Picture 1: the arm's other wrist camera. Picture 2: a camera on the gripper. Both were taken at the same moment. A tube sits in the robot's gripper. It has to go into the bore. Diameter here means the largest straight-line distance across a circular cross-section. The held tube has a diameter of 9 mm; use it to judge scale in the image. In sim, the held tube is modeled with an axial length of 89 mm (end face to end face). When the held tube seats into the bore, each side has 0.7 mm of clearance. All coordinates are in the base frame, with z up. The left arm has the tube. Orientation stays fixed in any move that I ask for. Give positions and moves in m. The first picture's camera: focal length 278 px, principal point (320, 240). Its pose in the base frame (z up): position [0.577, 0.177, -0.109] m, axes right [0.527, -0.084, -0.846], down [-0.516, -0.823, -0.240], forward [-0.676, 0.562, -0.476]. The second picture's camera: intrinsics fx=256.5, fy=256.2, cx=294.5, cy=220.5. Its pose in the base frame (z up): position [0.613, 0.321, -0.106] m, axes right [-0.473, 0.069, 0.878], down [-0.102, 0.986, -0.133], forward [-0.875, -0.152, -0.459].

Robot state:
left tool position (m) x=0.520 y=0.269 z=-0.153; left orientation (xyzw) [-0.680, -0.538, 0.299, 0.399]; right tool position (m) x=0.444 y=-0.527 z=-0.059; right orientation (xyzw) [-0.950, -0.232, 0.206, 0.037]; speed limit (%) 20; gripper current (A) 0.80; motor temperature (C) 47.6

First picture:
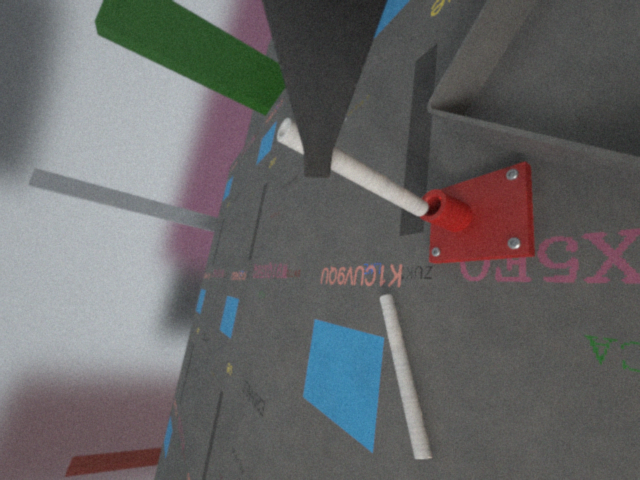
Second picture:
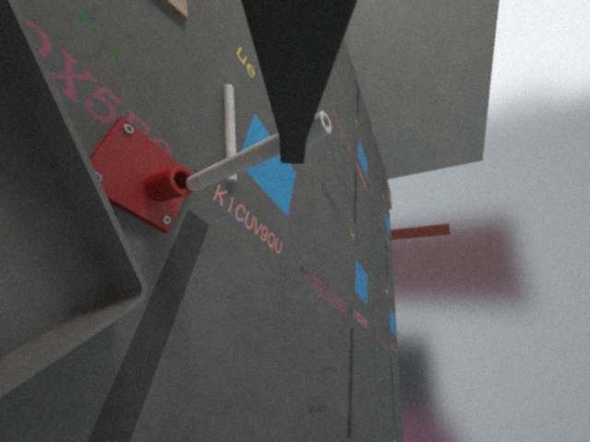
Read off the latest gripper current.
0.80 A
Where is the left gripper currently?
x=0.520 y=0.269 z=-0.153
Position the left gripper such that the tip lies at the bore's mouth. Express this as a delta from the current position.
x=0.005 y=-0.001 z=-0.002
